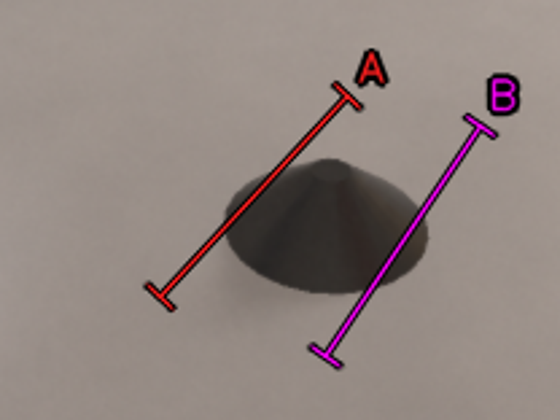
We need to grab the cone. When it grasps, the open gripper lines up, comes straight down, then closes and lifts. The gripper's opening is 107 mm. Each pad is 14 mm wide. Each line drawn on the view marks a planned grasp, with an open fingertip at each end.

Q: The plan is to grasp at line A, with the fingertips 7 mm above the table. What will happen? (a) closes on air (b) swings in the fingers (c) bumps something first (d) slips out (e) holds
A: d
